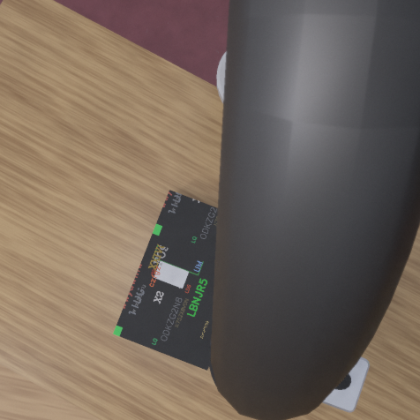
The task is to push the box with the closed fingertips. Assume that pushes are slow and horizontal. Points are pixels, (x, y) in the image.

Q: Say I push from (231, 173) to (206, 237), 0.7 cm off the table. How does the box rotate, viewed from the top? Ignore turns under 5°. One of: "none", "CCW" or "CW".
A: none
